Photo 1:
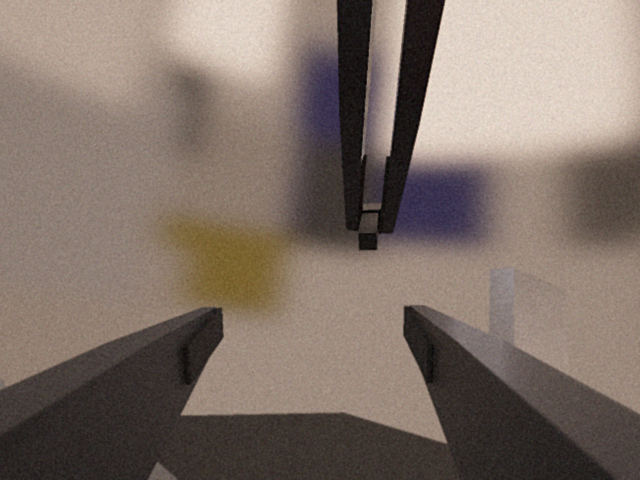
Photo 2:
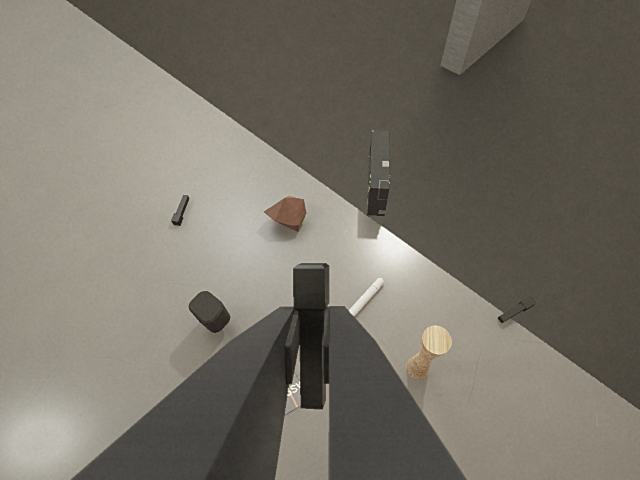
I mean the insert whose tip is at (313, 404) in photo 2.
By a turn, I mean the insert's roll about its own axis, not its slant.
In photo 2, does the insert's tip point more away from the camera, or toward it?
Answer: Away
